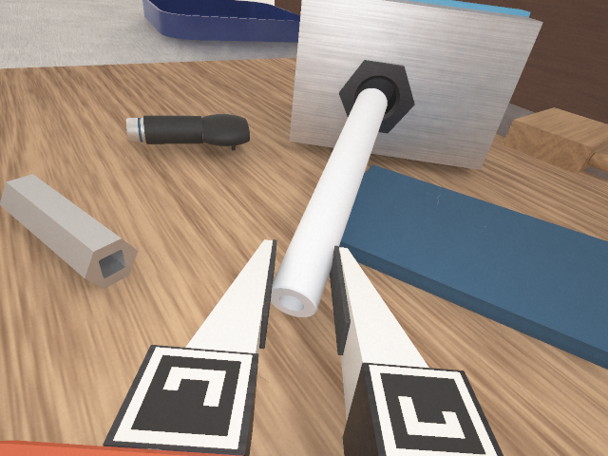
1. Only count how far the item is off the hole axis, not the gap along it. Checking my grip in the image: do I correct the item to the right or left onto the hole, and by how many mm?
Right, 2.3 mm
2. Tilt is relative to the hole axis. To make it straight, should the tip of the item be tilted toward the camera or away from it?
The tip should be tilted 9.2° away from the camera.
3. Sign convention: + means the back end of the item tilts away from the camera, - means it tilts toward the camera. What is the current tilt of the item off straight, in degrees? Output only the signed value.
+9.2
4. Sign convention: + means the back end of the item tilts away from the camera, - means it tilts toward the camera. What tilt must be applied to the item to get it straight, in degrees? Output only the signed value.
-9.2
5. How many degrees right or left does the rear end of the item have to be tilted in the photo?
13.6° right.
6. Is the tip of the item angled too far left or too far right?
Too far right
